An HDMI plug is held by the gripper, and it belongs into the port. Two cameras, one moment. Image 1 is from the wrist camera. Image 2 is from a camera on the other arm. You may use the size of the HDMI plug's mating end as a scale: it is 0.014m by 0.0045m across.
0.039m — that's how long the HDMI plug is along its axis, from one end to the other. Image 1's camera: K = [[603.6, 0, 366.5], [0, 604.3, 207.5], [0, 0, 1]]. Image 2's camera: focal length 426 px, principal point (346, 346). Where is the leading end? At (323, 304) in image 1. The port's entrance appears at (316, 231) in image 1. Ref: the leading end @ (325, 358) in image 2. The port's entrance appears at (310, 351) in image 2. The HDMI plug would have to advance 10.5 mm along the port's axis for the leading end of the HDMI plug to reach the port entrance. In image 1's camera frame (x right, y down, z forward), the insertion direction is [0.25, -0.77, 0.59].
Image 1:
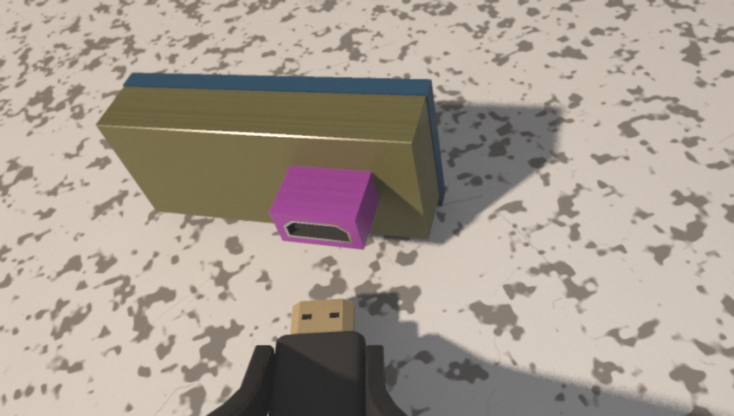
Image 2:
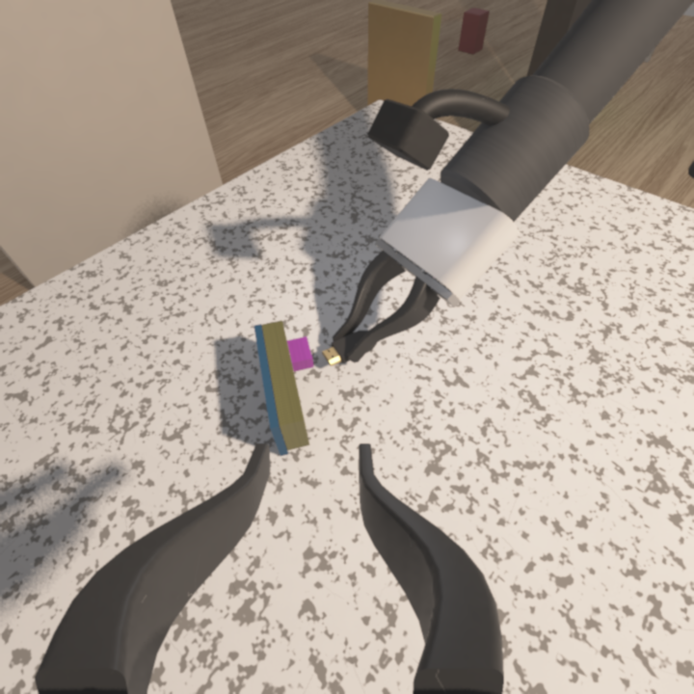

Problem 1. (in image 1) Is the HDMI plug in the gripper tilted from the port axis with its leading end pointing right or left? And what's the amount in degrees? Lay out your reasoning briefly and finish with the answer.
Leading end at (323, 304)
20 mm back along its center line: (318, 388)
If it were straight, that would be at (295, 387)
The difference has a component of 22.5 px right
At about 4.81 px/mm, that's 22.5 / 4.81 = 4.7 mm
Its rear end leans asin(4.7 / 20) = 14° that way, so its leading end points left
=> 14° left
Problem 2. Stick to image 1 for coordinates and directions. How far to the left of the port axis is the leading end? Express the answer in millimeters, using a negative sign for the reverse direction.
-6.9
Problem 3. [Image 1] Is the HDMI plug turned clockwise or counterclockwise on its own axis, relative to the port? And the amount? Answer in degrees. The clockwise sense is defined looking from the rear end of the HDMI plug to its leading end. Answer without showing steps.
4° clockwise
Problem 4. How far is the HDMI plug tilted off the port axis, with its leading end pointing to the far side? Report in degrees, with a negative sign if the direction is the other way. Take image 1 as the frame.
+6
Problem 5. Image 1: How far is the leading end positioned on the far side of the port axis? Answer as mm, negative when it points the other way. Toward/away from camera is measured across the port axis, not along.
+11.8
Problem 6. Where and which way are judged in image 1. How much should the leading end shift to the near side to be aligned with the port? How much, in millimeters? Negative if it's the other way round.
+11.8
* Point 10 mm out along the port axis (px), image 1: (302, 268)
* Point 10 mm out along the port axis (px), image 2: (324, 348)
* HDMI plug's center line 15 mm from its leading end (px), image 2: (343, 350)
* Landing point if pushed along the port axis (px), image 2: (311, 361)
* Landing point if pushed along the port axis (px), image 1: (336, 266)
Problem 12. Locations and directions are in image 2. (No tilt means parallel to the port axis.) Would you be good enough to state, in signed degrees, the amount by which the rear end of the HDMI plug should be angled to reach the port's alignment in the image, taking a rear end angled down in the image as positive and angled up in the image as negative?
+12°
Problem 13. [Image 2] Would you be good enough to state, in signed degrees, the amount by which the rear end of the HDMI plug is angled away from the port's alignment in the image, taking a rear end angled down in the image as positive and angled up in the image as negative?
-12°
